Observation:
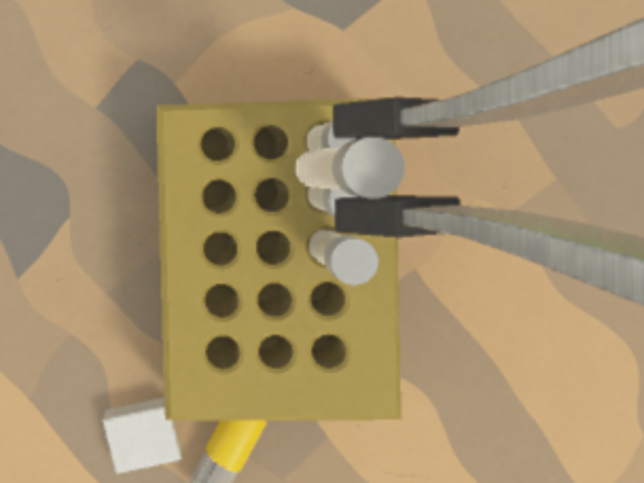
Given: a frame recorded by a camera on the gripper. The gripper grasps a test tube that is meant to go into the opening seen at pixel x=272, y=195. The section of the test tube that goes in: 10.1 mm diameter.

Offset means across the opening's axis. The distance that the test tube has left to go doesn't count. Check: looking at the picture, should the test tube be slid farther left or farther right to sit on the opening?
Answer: Farther left

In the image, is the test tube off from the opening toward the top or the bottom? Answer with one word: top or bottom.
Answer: top

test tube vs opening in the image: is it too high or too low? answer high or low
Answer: high
